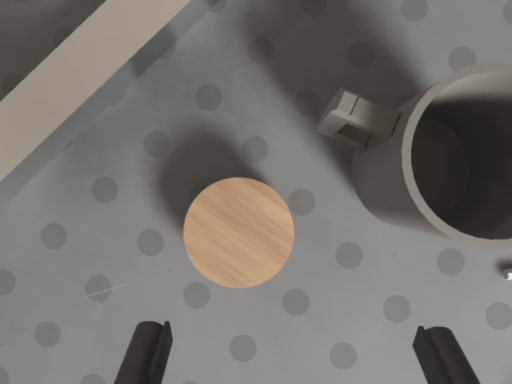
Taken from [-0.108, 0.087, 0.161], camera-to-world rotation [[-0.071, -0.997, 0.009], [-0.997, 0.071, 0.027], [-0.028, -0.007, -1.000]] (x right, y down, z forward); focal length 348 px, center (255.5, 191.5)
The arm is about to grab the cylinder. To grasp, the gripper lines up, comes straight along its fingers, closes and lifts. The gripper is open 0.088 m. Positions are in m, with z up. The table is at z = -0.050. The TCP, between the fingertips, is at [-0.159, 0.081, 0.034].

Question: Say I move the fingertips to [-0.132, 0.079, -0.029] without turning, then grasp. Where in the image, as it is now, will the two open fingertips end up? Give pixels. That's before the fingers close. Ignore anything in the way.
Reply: [203, 236] and [365, 237]

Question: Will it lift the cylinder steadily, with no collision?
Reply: No.

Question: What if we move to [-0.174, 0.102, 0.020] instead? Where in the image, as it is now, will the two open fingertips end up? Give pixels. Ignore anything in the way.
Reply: [131, 357] and [349, 361]
